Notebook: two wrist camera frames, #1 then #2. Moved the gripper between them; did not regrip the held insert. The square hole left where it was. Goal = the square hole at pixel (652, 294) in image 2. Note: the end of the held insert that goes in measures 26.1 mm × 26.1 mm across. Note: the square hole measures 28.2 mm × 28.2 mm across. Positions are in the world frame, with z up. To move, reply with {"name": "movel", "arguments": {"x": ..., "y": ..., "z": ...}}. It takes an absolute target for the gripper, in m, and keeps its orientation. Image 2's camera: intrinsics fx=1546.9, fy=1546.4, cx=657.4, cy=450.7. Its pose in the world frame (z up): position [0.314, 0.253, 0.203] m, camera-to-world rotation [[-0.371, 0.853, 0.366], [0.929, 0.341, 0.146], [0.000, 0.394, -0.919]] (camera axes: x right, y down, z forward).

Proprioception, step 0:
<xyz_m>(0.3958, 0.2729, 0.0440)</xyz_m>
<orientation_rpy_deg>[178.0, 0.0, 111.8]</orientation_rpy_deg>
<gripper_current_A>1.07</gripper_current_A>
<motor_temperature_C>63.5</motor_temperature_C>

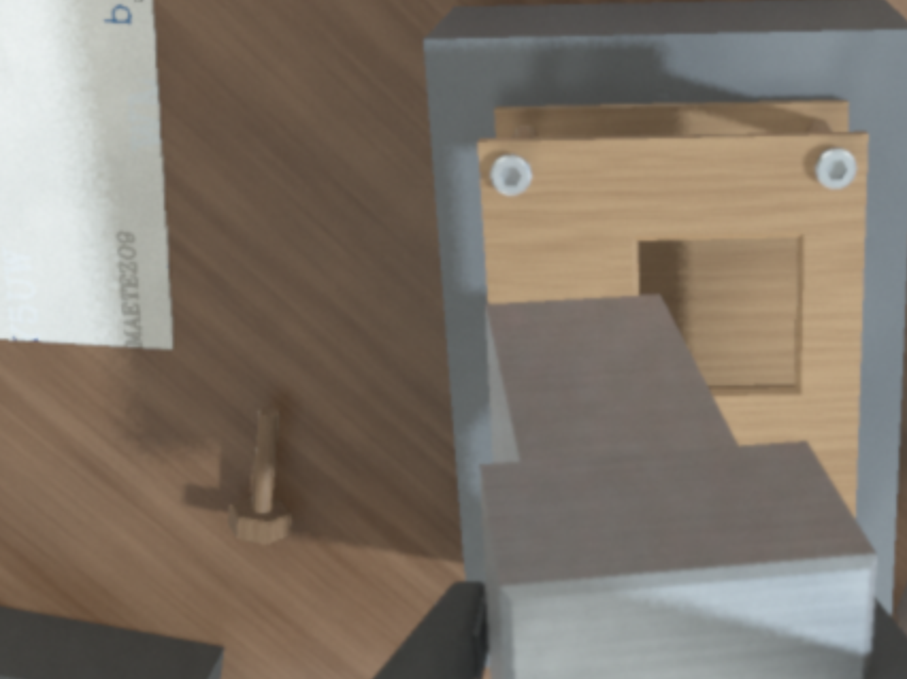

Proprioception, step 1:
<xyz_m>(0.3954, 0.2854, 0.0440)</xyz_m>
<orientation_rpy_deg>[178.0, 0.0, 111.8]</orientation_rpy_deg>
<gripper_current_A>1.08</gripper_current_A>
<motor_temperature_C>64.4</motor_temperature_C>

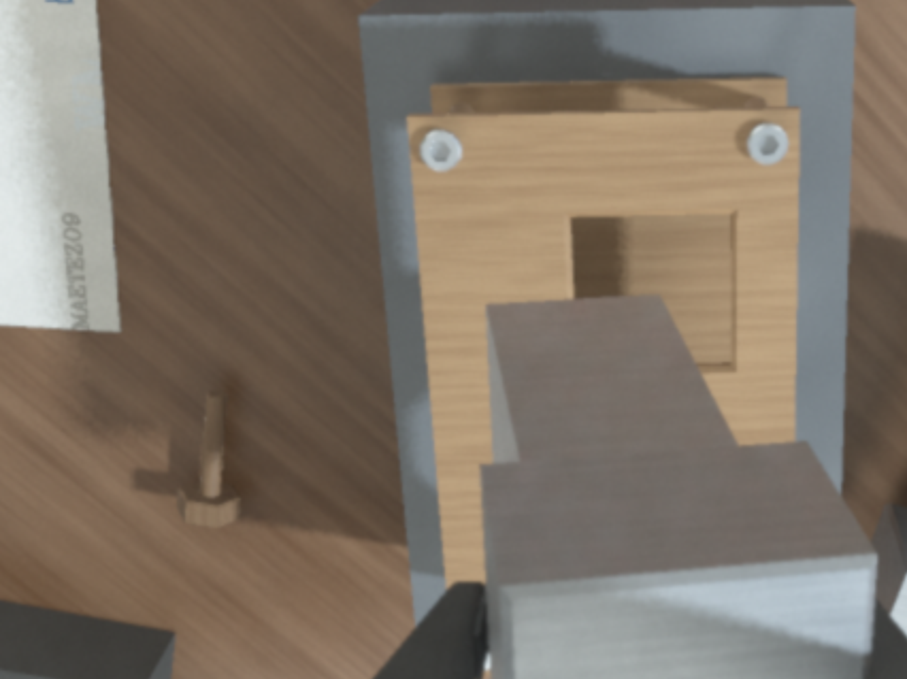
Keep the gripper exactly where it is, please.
{"name": "movel", "arguments": {"x": 0.3954, "y": 0.2854, "z": 0.0440}}
